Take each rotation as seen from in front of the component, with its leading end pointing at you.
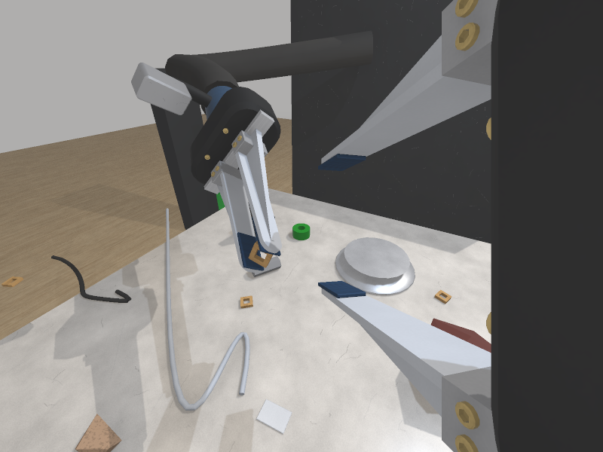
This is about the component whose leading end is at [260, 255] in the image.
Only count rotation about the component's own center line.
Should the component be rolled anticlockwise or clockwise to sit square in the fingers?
Clockwise
